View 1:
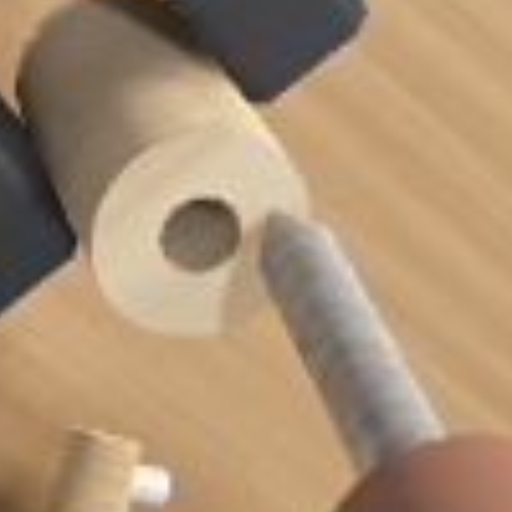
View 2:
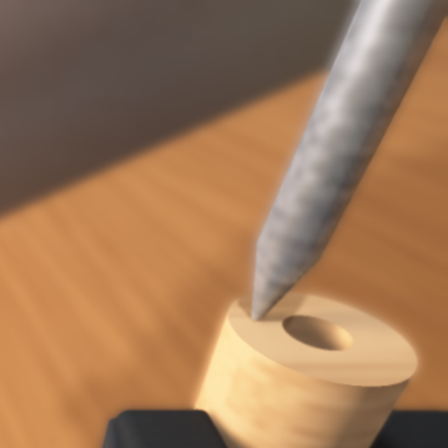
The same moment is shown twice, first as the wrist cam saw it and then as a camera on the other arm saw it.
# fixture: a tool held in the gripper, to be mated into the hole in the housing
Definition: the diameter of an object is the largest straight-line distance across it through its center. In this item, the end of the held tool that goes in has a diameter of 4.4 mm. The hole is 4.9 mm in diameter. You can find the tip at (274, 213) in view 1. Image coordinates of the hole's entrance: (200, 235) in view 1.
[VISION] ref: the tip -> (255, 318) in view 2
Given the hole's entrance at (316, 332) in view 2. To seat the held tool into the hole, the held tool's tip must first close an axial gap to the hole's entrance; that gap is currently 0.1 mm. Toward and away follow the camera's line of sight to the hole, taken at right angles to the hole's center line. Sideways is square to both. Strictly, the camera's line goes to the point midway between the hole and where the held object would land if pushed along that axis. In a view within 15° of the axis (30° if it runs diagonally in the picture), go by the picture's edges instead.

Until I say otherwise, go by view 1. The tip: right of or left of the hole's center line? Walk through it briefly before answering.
Tip at (274, 213), hole at (200, 235)
Gap along the axis ≈ 0.1 mm
Pushed straight in, it lands at (273, 212)
Its miss has a component of 70.2 px right
Scale that way ≈ 16.83 px/mm
Offset = 70.2 / 16.83 = 4.2 mm
So: Right
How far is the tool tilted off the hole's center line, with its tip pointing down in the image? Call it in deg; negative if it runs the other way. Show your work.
Tip at (274, 213)
30 mm back along its center line: (399, 451)
If it were straight, that would be at (434, 449)
The difference has a component of 1.9 px down in the image
At about 19.13 px/mm, that's 1.9 / 19.13 = 0.1 mm
Its rear end leans asin(0.1 / 30) = 0° that way
So: 0
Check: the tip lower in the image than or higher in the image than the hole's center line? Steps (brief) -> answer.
Tip at (274, 213), hole at (200, 235)
Gap along the axis ≈ 0.1 mm
Pushed straight in, it lands at (273, 212)
Its miss has a component of 21.9 px up in the image
Scale that way ≈ 16.2 px/mm
Offset = 21.9 / 16.2 = 1.4 mm
So: Higher
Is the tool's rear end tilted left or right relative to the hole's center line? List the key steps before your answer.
Tip at (274, 213)
30 mm back along its center line: (399, 451)
If it were straight, that would be at (434, 449)
The difference has a component of 34.5 px left
At about 20.86 px/mm, that's 34.5 / 20.86 = 1.7 mm
Its rear end leans asin(1.7 / 30) = 3° that way, so its tip points right
So: Left
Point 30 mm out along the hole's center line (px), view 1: (342, 475)
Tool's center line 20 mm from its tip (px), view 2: (375, 64)
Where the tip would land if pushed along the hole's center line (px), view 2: (255, 320)
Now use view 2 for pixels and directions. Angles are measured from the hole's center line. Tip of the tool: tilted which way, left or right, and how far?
3° to the left
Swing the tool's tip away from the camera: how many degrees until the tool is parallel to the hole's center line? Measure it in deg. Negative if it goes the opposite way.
0
